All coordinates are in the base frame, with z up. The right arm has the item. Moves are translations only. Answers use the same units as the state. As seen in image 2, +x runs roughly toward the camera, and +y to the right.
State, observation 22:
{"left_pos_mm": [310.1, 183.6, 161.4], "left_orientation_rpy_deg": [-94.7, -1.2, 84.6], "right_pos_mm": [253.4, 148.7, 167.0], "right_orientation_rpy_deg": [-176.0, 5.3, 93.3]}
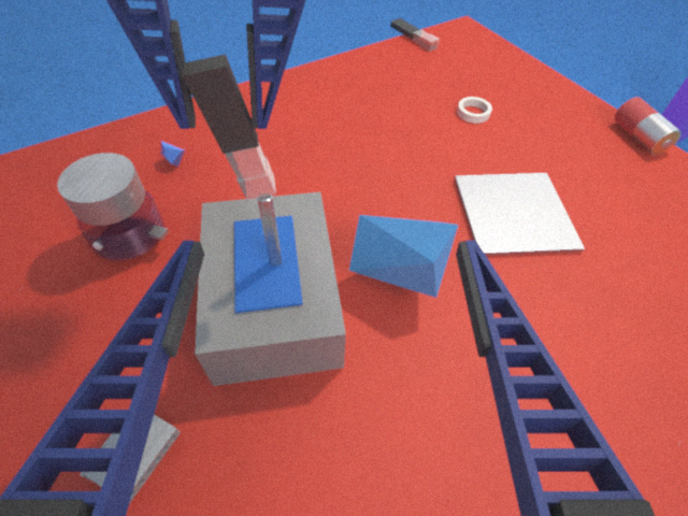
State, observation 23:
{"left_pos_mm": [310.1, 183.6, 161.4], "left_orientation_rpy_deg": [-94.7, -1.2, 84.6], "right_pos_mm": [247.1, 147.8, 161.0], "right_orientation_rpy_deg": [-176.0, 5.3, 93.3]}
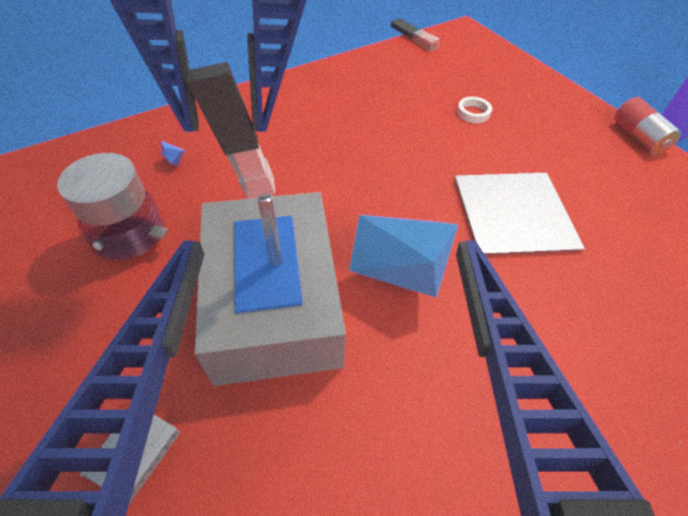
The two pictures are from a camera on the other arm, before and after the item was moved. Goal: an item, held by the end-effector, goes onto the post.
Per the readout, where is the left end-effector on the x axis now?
310.1
